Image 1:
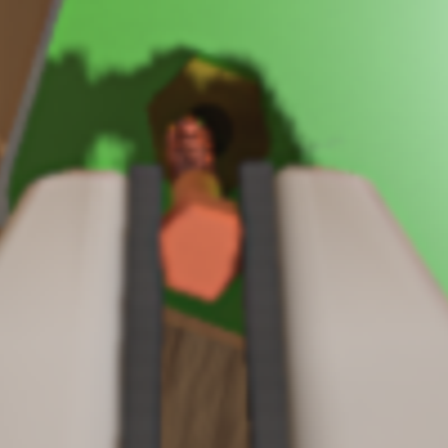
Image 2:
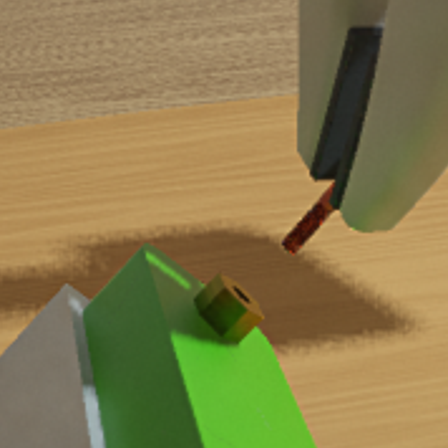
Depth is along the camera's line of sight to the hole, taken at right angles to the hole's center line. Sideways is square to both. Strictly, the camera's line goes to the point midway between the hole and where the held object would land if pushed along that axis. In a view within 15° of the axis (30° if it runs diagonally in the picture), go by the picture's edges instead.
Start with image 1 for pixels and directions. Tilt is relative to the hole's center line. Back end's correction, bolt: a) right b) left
b
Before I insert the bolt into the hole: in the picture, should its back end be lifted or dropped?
Lifted
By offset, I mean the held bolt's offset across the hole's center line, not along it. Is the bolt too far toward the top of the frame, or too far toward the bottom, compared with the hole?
Too far toward the top
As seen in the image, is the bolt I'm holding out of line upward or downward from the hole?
upward
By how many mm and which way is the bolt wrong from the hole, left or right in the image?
0.6 mm left
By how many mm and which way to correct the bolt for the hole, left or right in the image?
0.6 mm right
